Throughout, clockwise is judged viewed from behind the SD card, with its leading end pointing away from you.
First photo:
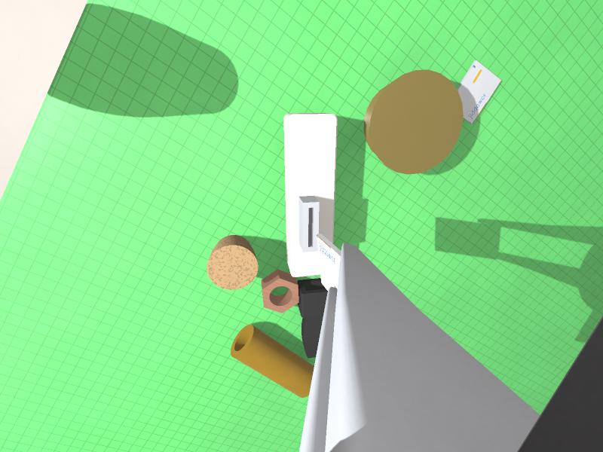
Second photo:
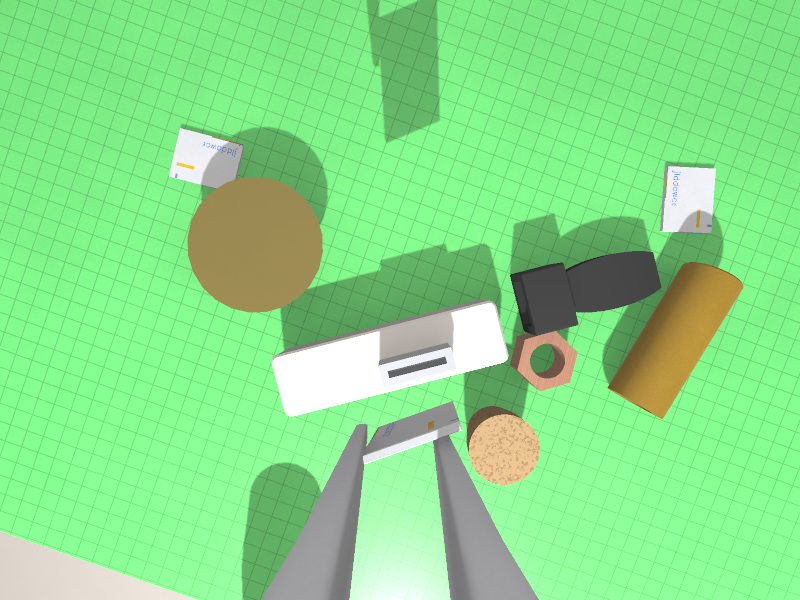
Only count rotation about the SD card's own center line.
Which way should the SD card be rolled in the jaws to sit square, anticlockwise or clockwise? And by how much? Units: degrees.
20° clockwise
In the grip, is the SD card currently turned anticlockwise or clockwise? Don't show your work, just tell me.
Anticlockwise
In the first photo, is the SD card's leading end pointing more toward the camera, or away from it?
Away
